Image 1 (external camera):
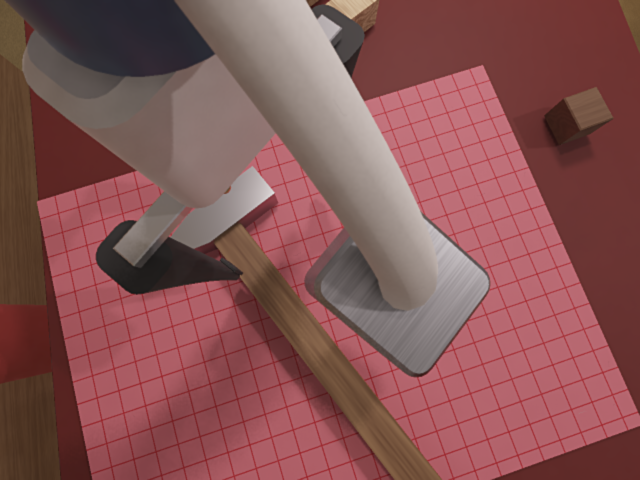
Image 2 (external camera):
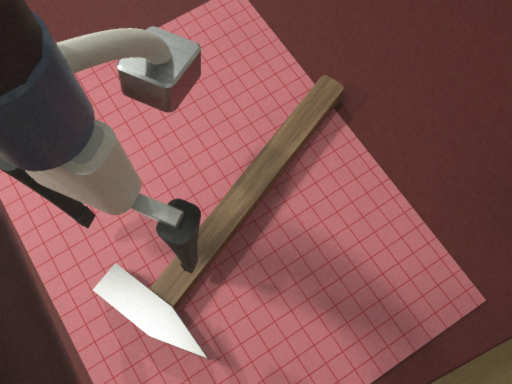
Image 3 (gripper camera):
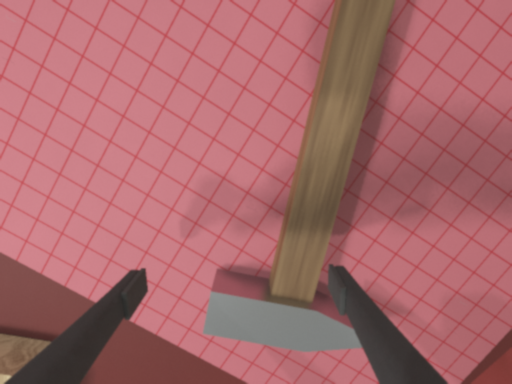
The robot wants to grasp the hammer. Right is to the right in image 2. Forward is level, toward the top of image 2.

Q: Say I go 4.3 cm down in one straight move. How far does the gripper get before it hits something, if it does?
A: About 2.9 cm
